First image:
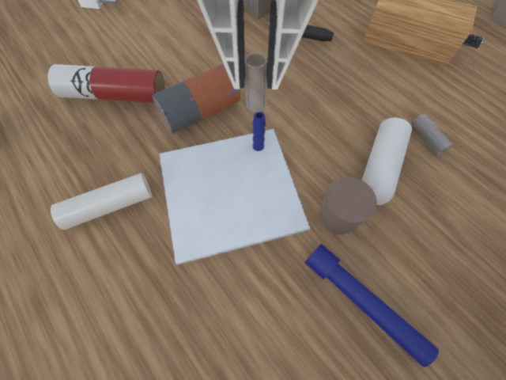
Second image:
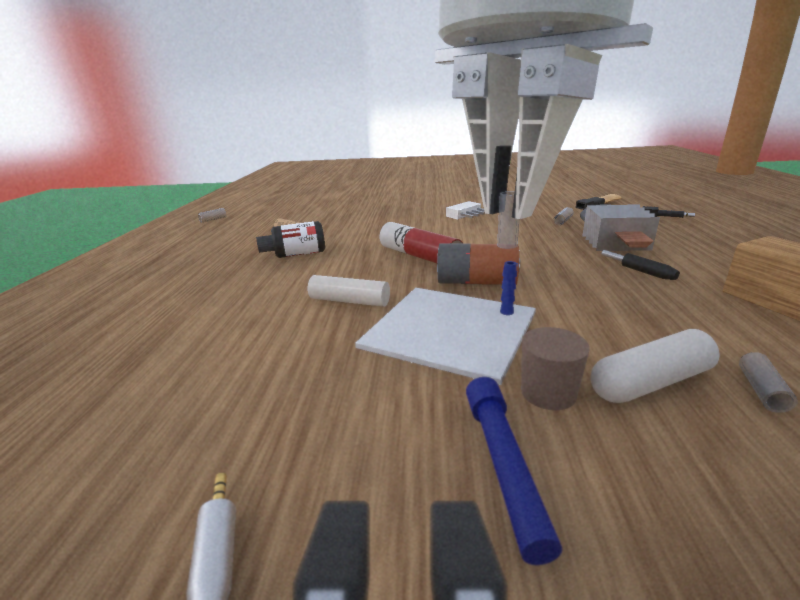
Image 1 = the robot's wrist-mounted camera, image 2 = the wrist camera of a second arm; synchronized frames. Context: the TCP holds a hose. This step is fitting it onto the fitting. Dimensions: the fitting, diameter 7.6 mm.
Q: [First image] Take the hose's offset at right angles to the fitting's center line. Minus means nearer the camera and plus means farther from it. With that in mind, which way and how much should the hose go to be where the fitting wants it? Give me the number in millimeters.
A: +1.4 mm
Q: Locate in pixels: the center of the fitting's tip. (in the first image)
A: (259, 115)
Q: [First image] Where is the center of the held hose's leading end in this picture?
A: (256, 105)
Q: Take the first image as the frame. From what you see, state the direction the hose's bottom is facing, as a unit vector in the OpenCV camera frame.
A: [0.02, 0.47, 0.88]
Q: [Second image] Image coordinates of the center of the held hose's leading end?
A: (507, 246)
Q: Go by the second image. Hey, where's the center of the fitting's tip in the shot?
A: (510, 263)
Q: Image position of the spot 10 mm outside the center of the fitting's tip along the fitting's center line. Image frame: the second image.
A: (511, 244)
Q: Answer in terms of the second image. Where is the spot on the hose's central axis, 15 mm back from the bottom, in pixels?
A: (509, 216)
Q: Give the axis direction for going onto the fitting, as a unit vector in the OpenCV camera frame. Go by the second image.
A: [0.05, 0.89, 0.45]
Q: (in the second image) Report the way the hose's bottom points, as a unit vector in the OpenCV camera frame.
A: [0.04, 0.91, 0.41]
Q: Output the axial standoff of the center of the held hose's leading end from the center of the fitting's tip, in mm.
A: 9.4
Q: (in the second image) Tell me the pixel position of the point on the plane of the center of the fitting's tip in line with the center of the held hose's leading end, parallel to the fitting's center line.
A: (506, 263)
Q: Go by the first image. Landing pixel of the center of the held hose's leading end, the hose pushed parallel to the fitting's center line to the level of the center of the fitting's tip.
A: (256, 117)
